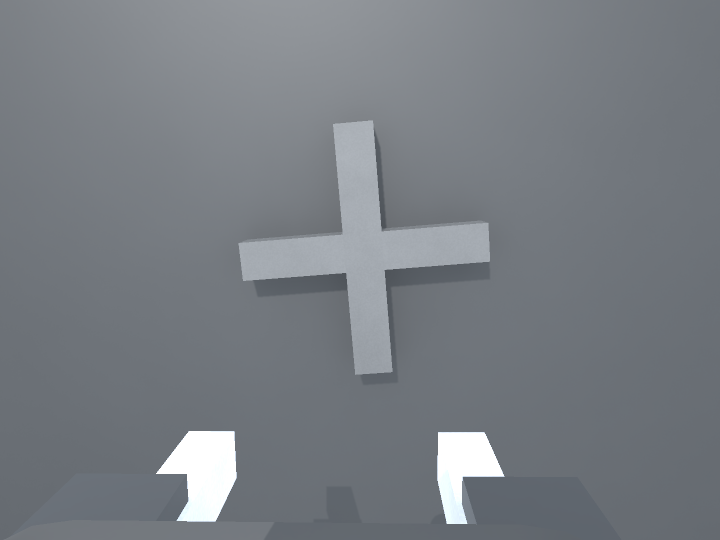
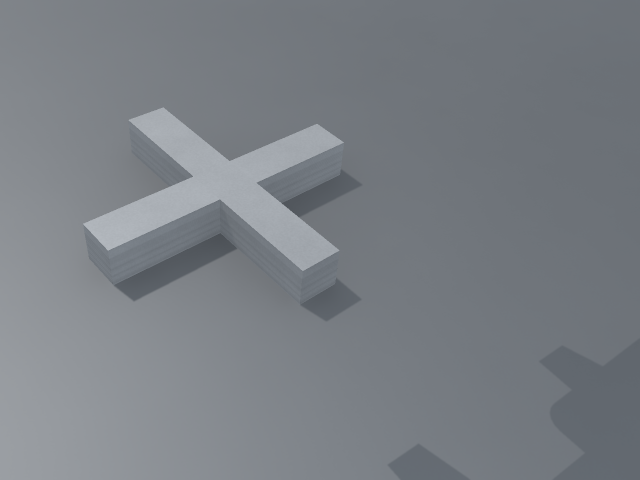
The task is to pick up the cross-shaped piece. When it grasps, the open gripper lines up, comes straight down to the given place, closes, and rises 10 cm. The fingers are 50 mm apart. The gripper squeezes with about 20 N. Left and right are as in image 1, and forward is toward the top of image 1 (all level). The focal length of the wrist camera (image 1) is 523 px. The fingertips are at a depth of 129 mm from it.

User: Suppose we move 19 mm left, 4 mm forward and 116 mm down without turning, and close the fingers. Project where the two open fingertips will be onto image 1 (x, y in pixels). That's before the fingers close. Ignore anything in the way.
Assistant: [261, 321] and [368, 321]

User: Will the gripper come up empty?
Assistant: Yes
